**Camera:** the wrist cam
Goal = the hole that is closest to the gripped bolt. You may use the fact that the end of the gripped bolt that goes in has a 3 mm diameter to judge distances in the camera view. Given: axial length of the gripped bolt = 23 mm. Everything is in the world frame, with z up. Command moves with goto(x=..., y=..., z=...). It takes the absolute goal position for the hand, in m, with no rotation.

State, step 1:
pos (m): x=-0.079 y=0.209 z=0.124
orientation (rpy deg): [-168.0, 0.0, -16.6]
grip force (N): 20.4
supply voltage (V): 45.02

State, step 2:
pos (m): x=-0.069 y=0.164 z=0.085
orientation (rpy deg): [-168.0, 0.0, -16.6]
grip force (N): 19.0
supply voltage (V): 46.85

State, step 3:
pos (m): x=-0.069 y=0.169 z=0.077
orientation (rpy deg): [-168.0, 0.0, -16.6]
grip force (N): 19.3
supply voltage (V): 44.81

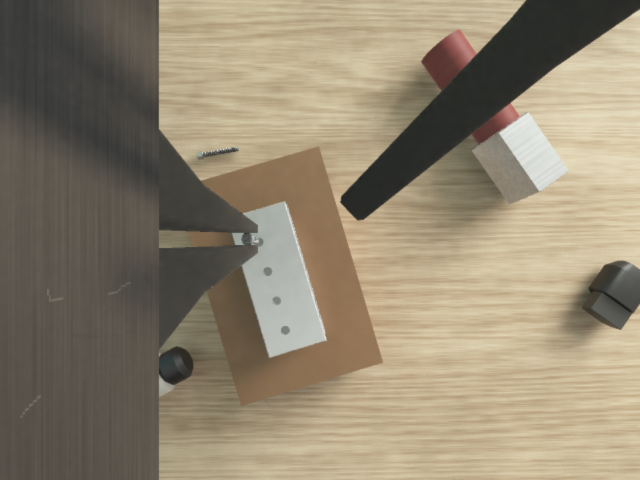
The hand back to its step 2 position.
goto(x=-0.069, y=0.164, z=0.085)
